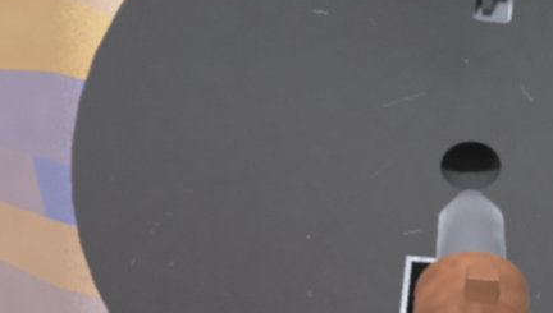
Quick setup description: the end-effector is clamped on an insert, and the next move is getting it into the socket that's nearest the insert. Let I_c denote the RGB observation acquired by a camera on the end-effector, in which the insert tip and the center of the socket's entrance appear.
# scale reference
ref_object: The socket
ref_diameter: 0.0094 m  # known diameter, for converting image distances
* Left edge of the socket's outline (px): [440, 166]
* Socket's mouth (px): [470, 166]
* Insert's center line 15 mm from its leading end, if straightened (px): [471, 279]
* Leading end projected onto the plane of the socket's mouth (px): [470, 152]
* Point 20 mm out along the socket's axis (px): [471, 256]
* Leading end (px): [470, 202]

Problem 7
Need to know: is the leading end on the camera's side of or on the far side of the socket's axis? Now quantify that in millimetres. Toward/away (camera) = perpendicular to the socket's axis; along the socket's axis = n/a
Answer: Camera's side, 2.5 mm

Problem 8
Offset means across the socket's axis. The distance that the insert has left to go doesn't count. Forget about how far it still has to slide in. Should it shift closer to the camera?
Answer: No
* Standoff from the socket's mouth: 11.9 mm
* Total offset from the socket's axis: 2.5 mm
